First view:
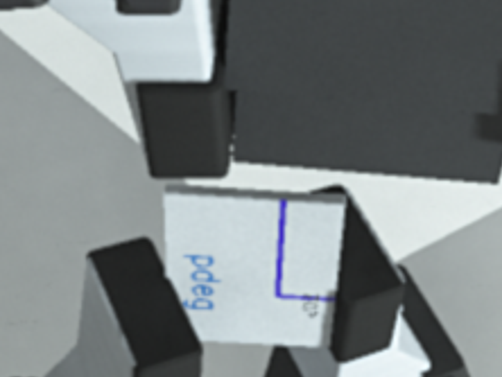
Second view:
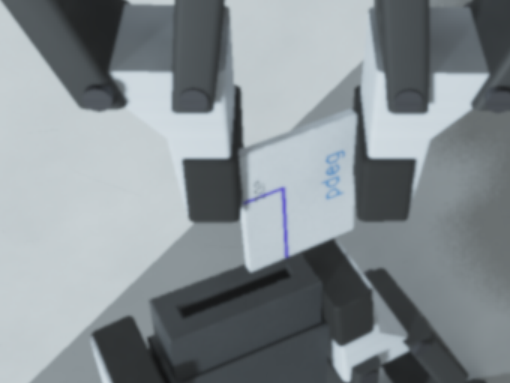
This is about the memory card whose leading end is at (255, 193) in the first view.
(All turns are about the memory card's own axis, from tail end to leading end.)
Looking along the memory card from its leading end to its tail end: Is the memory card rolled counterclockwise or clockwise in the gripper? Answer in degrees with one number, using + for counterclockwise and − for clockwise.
-27
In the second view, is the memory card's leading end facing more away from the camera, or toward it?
away
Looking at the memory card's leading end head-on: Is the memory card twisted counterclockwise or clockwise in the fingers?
clockwise
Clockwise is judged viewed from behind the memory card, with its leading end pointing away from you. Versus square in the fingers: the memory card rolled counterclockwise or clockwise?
counterclockwise
